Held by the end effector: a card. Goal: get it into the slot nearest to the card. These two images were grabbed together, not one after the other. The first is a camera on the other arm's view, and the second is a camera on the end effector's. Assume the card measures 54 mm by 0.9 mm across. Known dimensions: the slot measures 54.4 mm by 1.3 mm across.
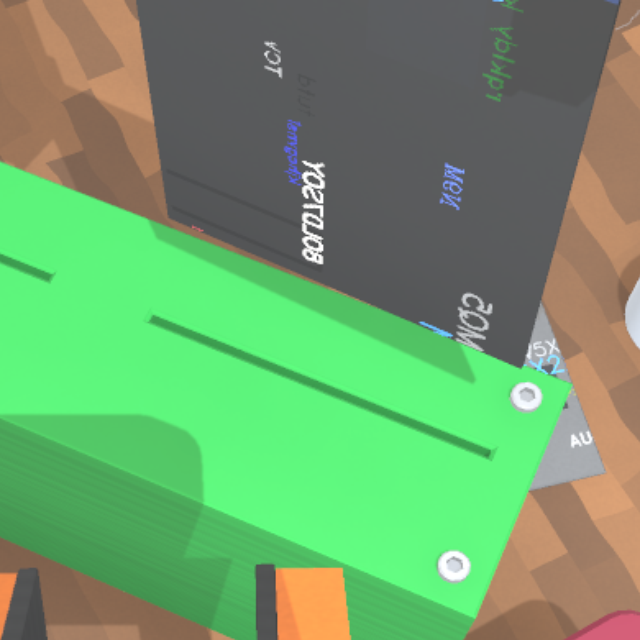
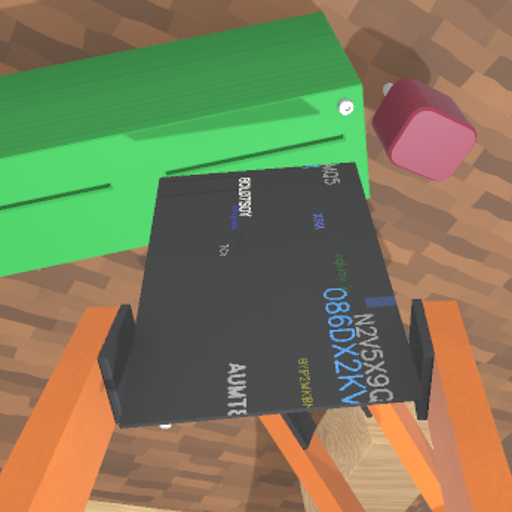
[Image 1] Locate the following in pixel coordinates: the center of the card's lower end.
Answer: x=339, y=289

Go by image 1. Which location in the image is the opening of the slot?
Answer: x=317, y=382

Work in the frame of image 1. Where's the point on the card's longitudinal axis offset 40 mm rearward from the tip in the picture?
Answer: x=347, y=57

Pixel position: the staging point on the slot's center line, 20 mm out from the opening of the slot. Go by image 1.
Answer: x=326, y=309

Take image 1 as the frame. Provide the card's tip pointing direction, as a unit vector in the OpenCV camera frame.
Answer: [0.06, 0.41, 0.91]

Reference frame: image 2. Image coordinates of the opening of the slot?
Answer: x=255, y=156

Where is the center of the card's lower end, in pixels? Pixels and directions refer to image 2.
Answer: x=258, y=170

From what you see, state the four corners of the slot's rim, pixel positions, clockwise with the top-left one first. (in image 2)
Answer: x=169, y=172, x=339, y=136, x=340, y=140, x=170, y=175

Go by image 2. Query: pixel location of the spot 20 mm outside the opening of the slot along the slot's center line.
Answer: x=263, y=193

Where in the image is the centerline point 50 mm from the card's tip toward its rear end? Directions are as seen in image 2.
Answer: x=265, y=284

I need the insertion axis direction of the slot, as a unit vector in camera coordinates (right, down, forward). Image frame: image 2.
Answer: [-0.18, -0.69, 0.70]

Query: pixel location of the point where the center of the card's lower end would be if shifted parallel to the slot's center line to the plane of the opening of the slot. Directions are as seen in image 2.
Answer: x=251, y=140

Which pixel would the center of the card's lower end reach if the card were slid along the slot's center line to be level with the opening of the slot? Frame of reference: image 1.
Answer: x=330, y=352

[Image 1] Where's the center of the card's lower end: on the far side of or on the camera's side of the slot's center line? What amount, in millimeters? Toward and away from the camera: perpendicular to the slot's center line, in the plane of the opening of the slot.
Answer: Far side, 5.3 mm

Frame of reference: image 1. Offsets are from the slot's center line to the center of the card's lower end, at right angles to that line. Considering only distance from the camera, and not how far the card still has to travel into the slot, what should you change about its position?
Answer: Move it closer to the camera

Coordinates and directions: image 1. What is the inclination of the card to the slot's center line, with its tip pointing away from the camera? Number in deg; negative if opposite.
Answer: -4

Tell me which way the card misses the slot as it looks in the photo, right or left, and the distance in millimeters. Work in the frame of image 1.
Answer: Right, 1.3 millimeters

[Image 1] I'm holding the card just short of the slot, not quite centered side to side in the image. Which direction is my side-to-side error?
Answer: Rightward.

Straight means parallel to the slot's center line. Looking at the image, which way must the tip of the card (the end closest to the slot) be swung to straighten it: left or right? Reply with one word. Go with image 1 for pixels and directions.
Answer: left

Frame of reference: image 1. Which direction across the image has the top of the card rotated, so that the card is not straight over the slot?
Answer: Left

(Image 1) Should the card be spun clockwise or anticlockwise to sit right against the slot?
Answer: anticlockwise

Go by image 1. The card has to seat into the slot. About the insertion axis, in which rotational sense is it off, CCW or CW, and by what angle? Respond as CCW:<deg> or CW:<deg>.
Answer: CW:5

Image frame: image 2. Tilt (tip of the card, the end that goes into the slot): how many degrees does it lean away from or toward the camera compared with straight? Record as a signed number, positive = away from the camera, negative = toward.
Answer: 3°

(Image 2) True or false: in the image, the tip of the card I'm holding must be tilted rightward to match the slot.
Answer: False

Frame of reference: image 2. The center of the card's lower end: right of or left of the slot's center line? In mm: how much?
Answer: Left, 0.1 mm
